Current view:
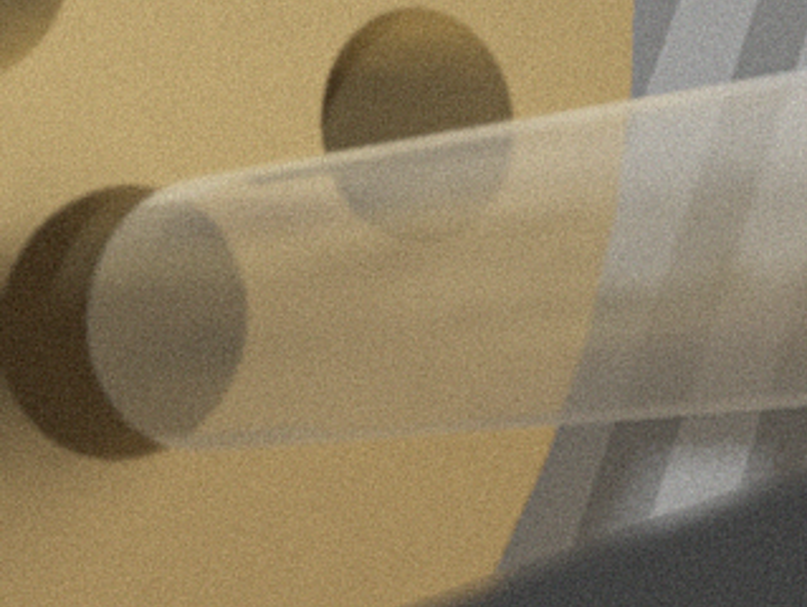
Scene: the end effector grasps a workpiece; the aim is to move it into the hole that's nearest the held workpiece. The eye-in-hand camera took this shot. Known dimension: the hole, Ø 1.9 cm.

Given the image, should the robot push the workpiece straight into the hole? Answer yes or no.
Yes. It's lined up and straight, so push it straight in.
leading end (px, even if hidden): (204, 313)
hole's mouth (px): (128, 320)
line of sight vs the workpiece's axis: 34°

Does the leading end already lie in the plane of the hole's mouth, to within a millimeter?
no
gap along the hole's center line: 9 mm
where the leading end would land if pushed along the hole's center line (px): (129, 323)
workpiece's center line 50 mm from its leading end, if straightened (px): (740, 240)
